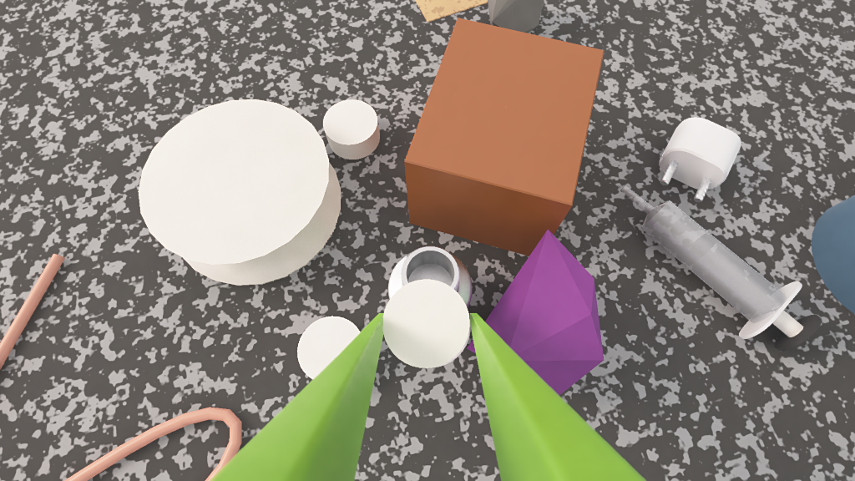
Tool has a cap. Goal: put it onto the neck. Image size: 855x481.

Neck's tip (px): [430, 272]
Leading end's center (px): [430, 326]
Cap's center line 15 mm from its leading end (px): [425, 322]
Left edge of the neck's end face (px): [402, 272]
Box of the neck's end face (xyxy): [402, 246, 458, 300]
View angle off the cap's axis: 7.4 degrees
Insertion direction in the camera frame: [0.00, 0.37, 0.93]
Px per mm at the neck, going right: 2.4
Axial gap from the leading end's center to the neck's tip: 5 mm
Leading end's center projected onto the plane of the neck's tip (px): [430, 328]
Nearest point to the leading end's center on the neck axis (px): [430, 268]
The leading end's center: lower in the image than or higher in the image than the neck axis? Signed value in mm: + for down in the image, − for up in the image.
23
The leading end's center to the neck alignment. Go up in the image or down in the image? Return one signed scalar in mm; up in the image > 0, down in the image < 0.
23
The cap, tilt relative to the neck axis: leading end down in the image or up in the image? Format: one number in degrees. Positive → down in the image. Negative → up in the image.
-7.3
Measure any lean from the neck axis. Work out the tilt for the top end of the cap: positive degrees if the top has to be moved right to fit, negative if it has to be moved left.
+6.4°
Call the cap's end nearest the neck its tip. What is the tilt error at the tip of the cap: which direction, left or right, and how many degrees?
Right, 6.4°
